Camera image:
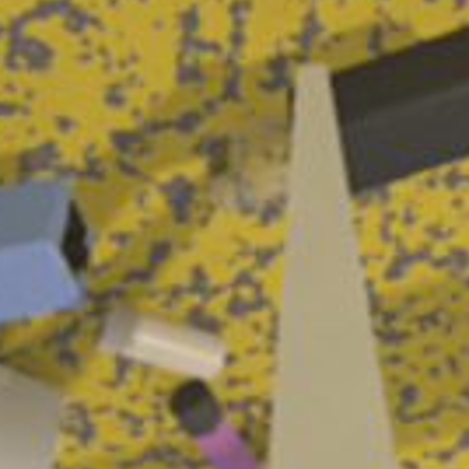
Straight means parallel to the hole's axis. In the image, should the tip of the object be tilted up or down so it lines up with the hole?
up
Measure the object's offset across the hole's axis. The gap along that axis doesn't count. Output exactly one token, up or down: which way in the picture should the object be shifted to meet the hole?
down
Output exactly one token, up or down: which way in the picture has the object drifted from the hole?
up
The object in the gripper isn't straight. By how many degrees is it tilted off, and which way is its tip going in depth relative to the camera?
3.9°, tip away from the camera
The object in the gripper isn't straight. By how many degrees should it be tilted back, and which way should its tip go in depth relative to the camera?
3.9°, tip toward the camera
